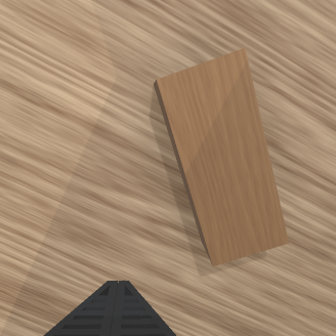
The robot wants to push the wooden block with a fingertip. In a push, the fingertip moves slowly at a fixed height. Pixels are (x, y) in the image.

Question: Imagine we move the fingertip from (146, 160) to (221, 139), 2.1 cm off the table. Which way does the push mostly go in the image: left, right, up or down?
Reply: right

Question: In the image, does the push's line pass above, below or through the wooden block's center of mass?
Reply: Above it

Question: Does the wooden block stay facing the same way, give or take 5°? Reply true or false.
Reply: false
